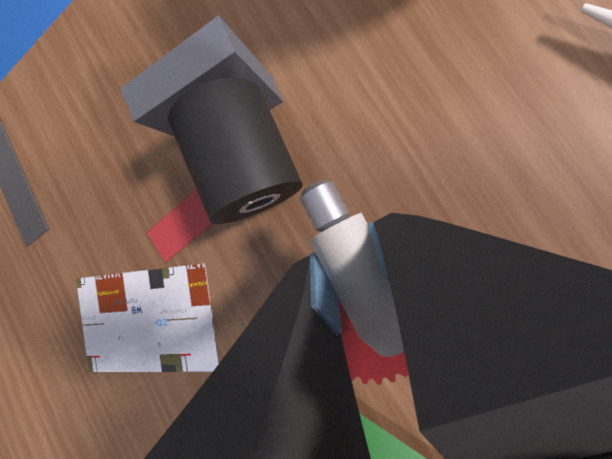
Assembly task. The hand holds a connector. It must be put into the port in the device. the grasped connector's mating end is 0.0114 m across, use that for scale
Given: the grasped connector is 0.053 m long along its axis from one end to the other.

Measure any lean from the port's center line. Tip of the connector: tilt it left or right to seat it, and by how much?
Right by 4°
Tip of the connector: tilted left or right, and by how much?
Left by 4°
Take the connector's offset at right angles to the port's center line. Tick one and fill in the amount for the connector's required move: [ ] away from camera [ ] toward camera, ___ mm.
Away from camera, 26 mm
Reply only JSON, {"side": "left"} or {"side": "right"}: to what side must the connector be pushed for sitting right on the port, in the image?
{"side": "left"}
